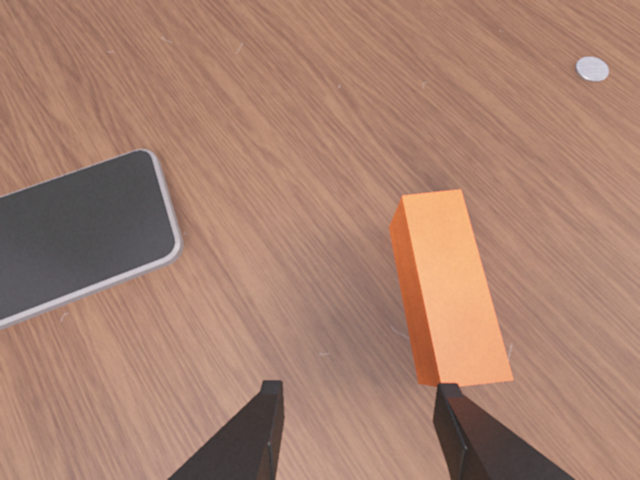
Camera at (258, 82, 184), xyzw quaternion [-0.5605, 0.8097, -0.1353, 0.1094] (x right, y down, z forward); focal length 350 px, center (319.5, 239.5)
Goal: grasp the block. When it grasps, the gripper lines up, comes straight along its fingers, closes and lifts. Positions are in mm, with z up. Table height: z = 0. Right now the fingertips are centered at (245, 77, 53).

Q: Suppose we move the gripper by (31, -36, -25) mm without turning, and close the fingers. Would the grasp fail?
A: Yes
